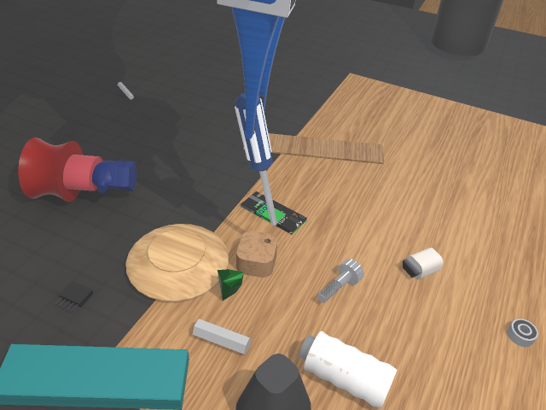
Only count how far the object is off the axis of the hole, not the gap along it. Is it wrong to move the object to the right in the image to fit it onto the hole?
Yes
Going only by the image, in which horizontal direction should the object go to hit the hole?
Leftward
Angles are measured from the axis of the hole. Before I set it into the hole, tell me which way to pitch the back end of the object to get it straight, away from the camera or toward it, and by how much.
Toward the camera by 2°
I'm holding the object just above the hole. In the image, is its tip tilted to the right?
Yes
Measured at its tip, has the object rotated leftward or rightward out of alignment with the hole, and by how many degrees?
Rightward, 12°
